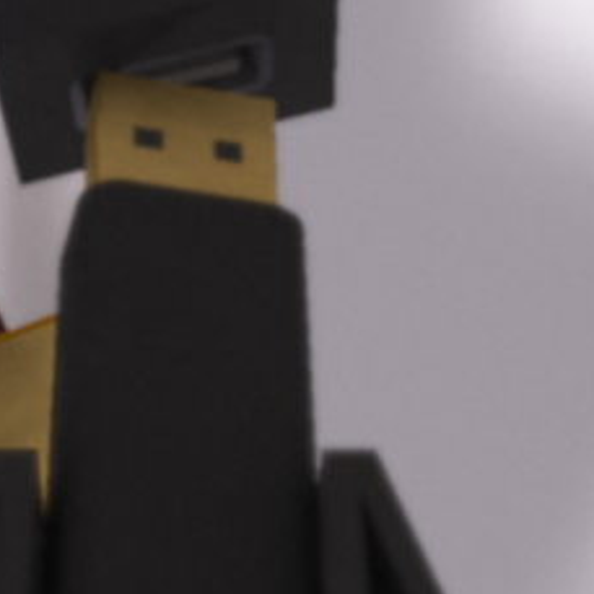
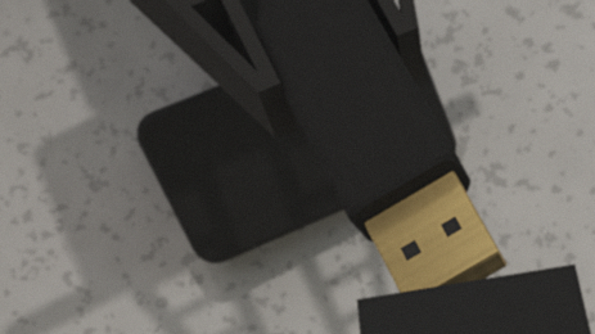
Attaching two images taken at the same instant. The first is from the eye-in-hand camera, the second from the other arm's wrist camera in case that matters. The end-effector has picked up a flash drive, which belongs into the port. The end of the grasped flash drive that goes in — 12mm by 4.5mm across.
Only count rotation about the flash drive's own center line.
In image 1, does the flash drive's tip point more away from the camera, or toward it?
Away
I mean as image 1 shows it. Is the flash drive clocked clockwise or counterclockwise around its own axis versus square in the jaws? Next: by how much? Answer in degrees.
Clockwise, 13.2°
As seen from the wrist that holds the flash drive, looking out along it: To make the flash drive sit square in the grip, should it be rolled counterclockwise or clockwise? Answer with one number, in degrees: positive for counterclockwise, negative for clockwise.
13.2
